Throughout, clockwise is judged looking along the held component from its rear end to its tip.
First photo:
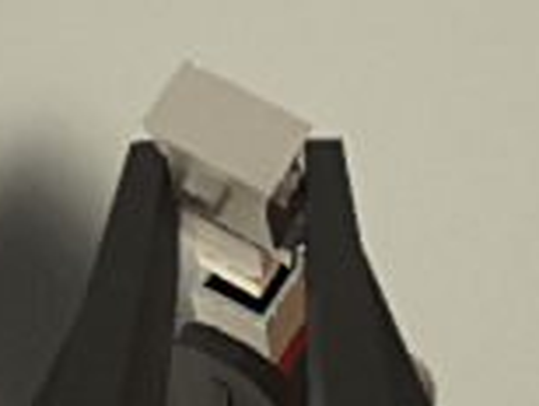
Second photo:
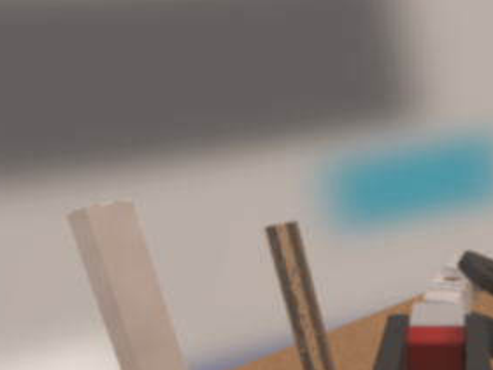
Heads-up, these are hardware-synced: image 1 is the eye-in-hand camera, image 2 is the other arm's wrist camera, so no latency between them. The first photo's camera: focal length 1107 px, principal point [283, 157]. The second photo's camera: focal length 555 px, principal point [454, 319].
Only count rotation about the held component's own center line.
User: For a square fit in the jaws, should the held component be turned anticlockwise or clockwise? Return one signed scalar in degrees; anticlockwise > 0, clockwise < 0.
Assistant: 31
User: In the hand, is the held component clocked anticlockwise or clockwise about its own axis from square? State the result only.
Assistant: clockwise
